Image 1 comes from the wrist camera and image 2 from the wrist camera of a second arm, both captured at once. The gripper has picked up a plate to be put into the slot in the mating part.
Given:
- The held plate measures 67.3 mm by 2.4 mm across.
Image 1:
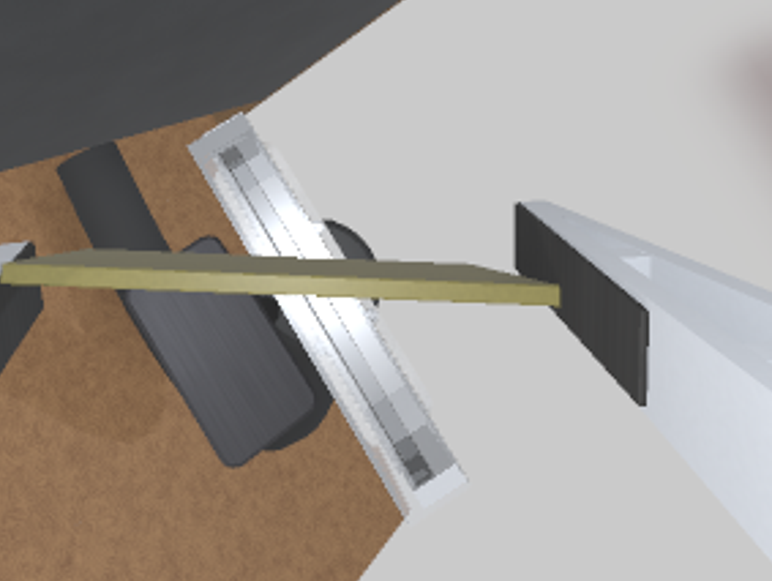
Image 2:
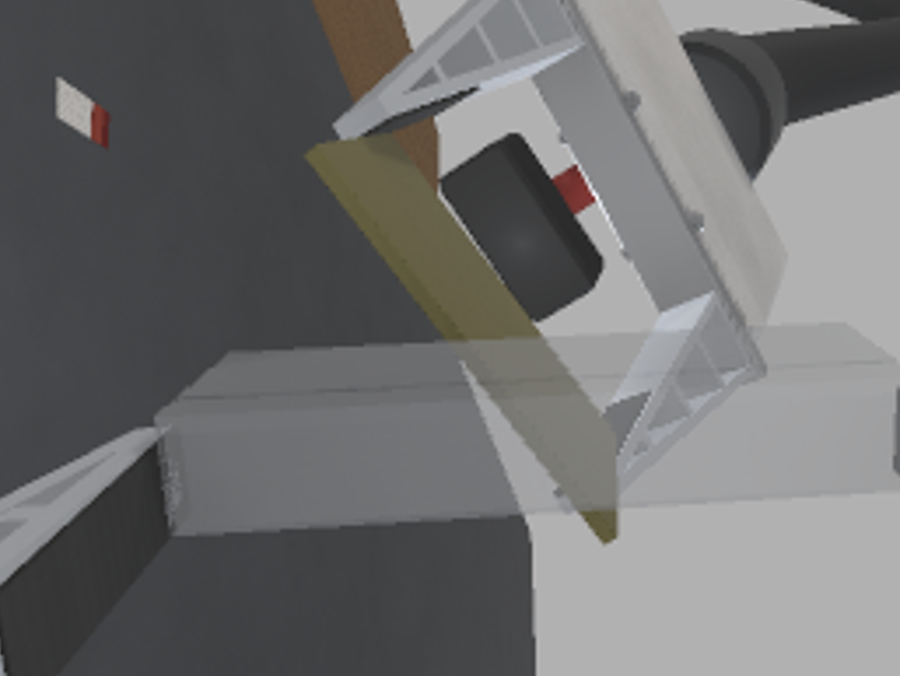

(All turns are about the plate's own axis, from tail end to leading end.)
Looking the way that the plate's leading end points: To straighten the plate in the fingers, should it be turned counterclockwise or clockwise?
counterclockwise
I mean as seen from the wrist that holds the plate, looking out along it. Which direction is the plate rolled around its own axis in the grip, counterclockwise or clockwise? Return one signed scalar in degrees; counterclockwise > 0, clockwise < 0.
-7
